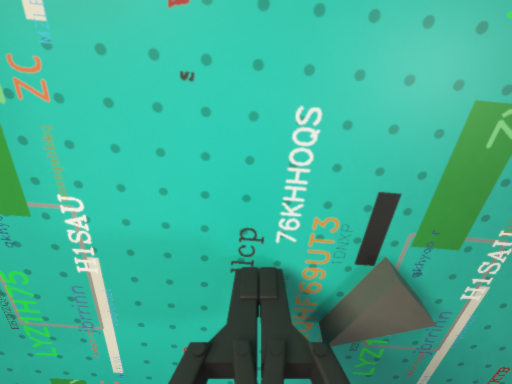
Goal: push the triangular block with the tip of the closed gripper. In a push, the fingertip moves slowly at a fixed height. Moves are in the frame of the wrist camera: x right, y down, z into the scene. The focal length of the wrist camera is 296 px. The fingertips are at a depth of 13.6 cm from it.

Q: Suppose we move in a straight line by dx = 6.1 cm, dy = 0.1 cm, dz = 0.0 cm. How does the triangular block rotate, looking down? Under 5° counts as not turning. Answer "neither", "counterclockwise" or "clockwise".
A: clockwise

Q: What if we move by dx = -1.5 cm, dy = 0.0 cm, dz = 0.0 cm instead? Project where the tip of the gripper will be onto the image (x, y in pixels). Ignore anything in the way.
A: (226, 277)

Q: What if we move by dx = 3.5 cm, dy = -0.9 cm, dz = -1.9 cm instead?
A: (348, 267)
